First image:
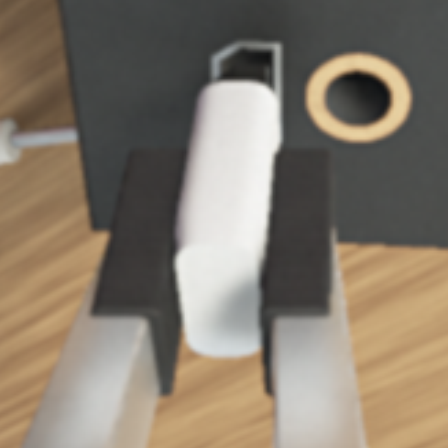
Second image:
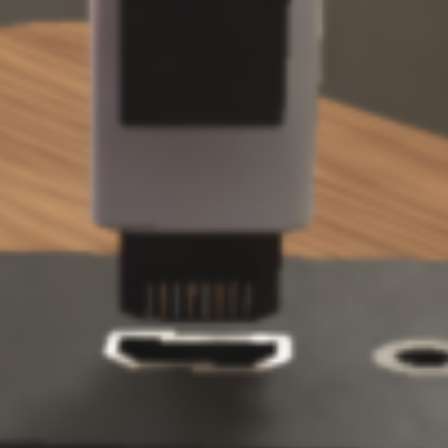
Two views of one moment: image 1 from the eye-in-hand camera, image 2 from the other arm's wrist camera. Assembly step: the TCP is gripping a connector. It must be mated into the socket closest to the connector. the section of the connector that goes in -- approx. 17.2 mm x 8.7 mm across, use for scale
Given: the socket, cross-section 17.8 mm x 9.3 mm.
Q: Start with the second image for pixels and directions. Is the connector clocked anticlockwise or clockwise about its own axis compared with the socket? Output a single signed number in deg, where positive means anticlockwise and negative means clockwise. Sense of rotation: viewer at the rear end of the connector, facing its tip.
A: +2

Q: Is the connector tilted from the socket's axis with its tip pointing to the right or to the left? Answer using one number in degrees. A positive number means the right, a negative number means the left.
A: 0
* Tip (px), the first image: [245, 108]
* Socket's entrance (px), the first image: [247, 93]
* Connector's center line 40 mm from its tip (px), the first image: [224, 275]
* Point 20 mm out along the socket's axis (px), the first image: [233, 166]
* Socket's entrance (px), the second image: [197, 352]
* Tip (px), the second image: [198, 311]
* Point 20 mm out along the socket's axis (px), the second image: [202, 161]
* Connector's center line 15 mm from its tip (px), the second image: [202, 165]
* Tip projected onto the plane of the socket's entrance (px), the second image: [197, 351]
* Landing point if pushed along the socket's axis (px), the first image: [247, 93]
